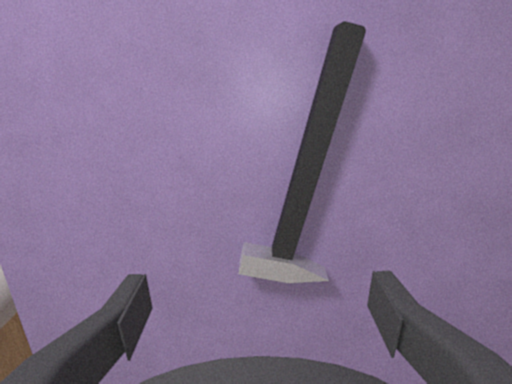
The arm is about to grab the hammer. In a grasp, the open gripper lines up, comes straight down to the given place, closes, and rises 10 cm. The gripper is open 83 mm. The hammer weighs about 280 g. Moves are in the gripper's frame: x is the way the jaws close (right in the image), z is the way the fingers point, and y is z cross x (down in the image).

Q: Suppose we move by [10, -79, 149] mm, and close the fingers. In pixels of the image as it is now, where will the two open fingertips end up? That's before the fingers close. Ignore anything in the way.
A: [214, 66] and [326, 64]

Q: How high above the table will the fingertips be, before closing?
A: 9 mm

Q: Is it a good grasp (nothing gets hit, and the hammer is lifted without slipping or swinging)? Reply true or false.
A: false

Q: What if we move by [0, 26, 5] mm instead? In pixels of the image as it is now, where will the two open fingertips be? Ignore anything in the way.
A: [163, 332] and [357, 330]

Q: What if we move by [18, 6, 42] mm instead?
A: [213, 243] and [374, 241]

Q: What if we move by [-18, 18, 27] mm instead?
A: [136, 283] and [306, 281]

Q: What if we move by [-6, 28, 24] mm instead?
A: [163, 302] and [332, 300]

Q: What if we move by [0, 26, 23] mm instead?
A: [174, 300] and [345, 298]

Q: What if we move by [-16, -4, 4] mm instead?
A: [110, 275] and [325, 273]
